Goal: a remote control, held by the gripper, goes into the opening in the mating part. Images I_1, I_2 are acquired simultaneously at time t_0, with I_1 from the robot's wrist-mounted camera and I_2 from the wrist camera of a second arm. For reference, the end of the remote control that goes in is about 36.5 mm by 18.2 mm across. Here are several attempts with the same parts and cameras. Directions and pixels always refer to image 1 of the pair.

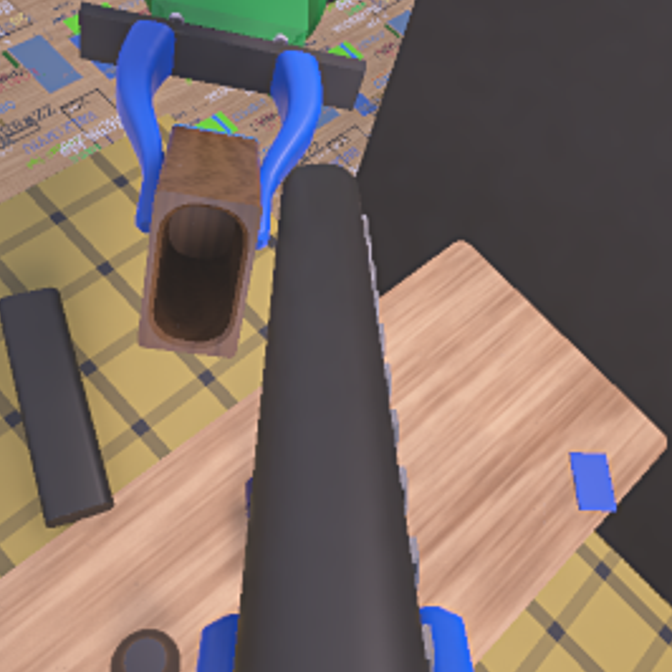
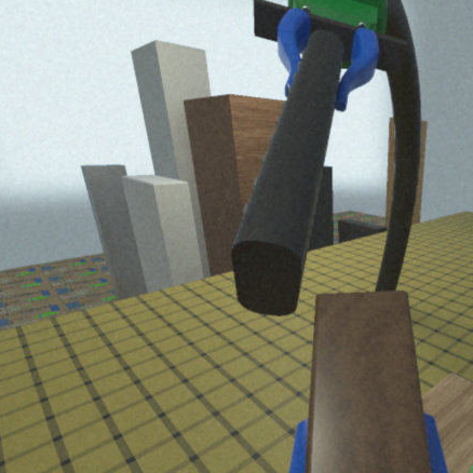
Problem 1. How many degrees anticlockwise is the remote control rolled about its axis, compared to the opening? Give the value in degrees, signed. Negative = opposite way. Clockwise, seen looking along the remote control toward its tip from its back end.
13

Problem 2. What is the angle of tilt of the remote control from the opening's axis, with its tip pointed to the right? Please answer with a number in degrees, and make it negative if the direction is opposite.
4

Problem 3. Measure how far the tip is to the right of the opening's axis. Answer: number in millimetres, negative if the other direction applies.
30.3

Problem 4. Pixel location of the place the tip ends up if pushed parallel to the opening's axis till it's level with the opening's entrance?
(319, 226)

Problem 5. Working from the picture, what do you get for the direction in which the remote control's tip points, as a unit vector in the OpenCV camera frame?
[-0.04, -0.47, 0.88]

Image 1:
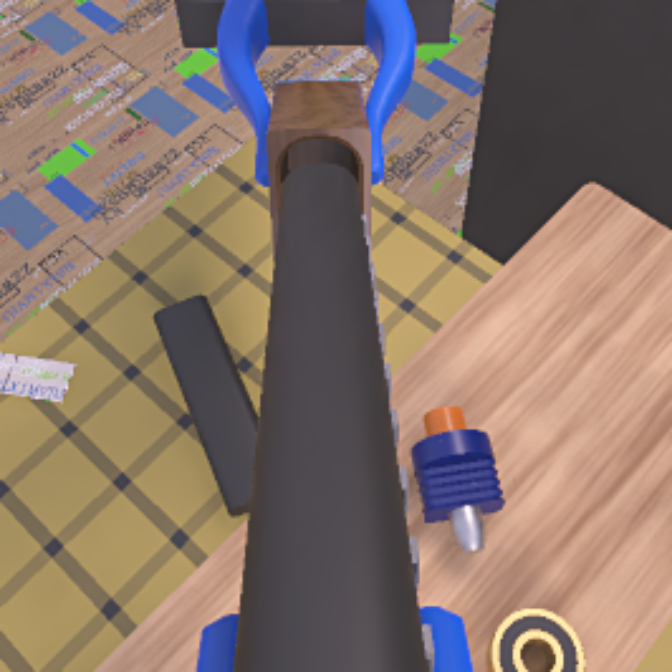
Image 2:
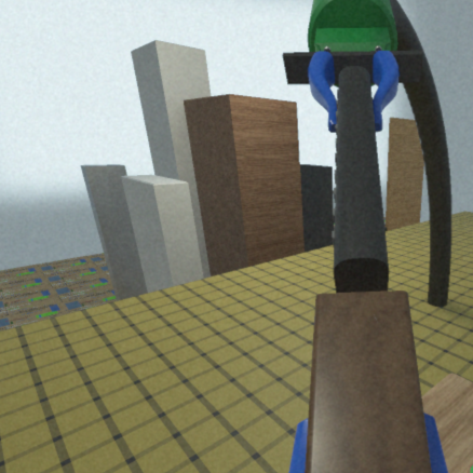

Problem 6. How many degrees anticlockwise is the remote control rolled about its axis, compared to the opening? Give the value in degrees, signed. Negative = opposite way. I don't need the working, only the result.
0

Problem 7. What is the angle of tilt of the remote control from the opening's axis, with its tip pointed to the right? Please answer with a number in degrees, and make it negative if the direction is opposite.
0

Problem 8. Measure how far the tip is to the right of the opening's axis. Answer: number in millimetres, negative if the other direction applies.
0.0

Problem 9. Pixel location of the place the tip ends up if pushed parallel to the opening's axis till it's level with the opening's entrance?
(320, 213)

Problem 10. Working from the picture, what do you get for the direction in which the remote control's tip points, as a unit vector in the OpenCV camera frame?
[-0.04, -0.47, 0.88]

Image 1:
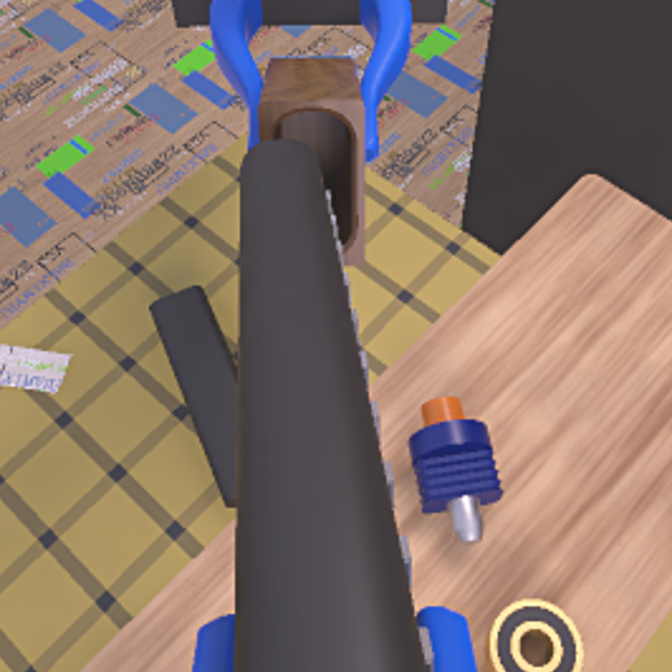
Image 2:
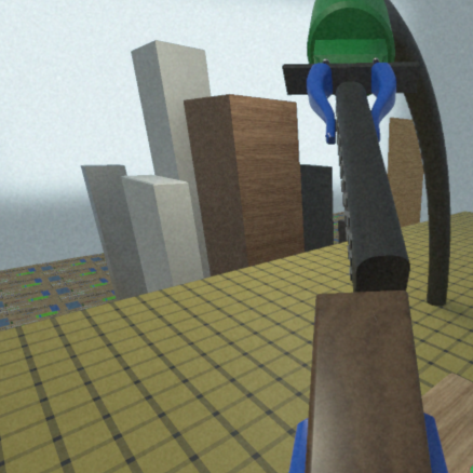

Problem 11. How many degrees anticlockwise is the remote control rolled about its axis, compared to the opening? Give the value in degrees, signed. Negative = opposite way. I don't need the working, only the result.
3

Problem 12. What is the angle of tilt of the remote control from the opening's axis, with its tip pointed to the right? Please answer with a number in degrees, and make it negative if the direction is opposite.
-4

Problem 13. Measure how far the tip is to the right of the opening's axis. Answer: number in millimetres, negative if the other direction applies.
-6.7

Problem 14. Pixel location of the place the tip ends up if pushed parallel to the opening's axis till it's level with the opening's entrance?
(286, 191)

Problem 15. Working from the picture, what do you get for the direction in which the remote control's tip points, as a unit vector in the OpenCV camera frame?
[-0.11, -0.51, 0.85]

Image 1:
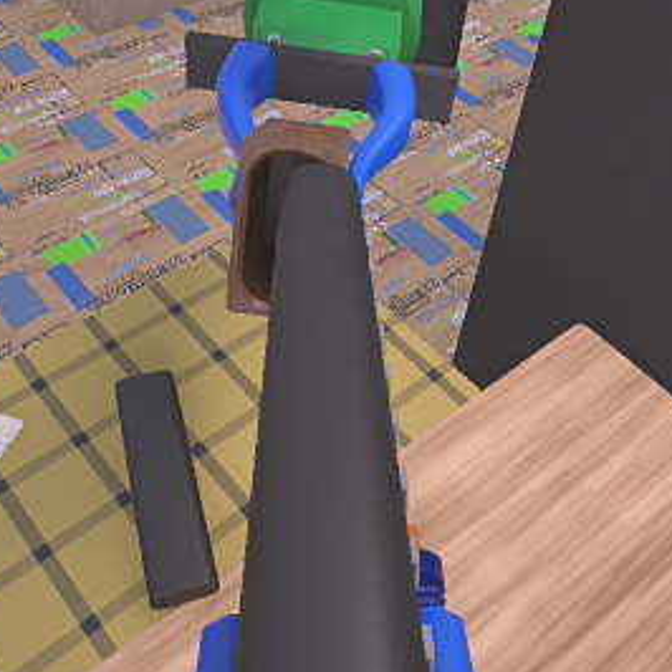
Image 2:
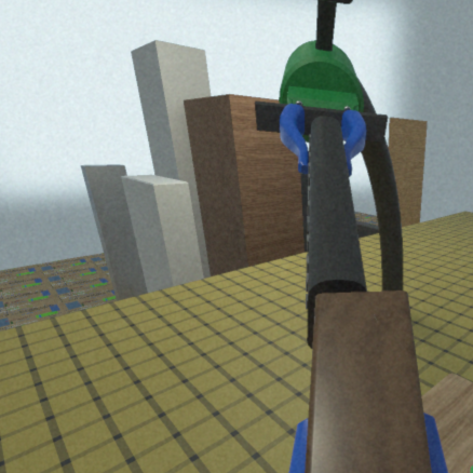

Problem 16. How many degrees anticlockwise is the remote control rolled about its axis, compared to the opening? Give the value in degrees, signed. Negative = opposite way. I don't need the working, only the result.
9

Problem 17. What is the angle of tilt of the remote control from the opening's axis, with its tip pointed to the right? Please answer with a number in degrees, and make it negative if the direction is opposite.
-3

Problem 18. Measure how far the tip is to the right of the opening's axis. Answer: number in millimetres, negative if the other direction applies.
8.9

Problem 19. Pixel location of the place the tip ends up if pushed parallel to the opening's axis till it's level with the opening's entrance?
(322, 233)

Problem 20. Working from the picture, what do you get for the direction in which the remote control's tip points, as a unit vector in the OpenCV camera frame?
[-0.04, -0.47, 0.88]

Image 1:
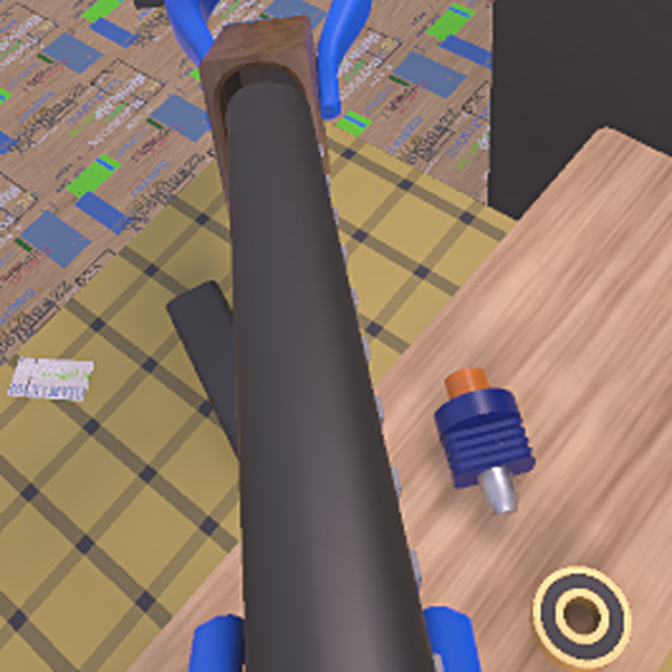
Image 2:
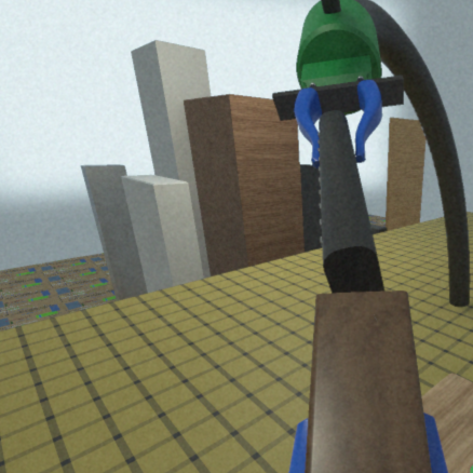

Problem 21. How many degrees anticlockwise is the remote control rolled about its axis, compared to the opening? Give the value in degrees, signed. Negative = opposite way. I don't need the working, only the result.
-9

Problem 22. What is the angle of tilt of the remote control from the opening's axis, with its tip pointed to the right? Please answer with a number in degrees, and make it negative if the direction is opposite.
-8

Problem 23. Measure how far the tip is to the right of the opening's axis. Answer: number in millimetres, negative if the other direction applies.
0.8

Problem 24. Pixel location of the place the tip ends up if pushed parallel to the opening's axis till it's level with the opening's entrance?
(272, 139)

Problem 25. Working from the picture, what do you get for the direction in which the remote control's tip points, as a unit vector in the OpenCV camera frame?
[-0.14, -0.62, 0.78]
